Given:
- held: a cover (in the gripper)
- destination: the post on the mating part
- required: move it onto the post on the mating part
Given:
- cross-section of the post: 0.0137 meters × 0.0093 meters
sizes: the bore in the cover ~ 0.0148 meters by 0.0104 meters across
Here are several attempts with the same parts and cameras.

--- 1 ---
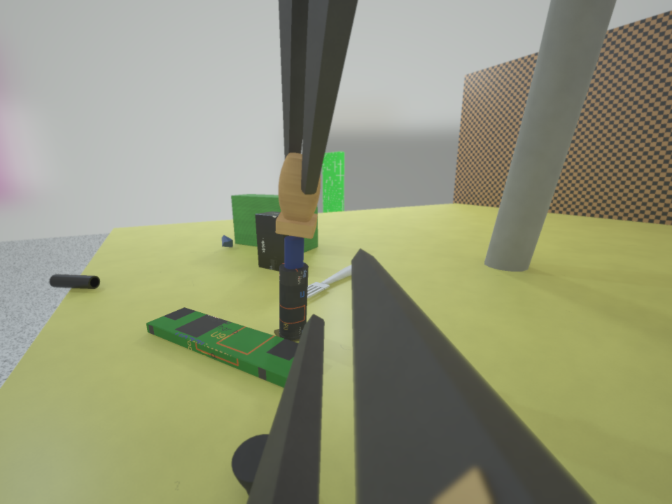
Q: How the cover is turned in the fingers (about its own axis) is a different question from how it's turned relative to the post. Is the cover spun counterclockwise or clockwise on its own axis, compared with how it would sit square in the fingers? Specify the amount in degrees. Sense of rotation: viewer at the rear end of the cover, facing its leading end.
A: 31° clockwise

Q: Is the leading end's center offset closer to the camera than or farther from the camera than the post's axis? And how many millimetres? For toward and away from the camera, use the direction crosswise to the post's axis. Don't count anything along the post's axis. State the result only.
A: 1.0 mm farther

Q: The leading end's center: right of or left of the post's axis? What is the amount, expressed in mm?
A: 1.4 mm right

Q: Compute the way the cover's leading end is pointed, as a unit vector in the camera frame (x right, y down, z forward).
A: [-0.13, 0.85, 0.50]

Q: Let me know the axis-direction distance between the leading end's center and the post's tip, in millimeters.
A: 5.7

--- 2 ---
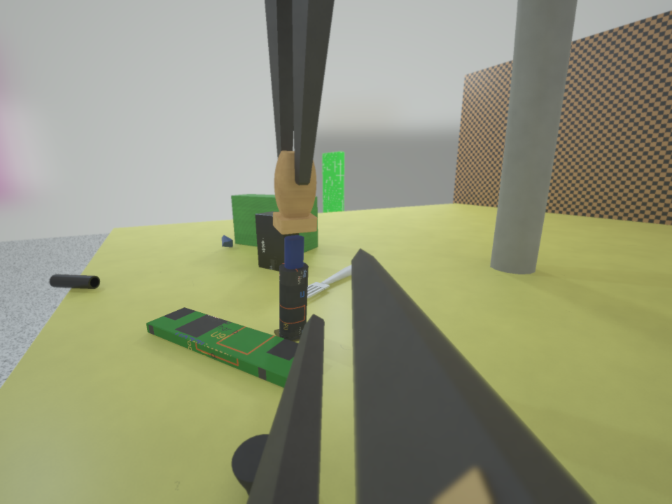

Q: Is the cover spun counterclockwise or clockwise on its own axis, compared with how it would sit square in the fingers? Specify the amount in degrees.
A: 0°

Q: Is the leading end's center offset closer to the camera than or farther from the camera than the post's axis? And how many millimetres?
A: 0.0 mm

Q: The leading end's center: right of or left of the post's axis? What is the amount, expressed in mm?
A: 0.0 mm

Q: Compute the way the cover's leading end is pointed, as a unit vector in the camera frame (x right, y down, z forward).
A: [-0.07, 0.92, 0.37]

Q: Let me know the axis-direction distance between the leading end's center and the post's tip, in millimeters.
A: 6.9
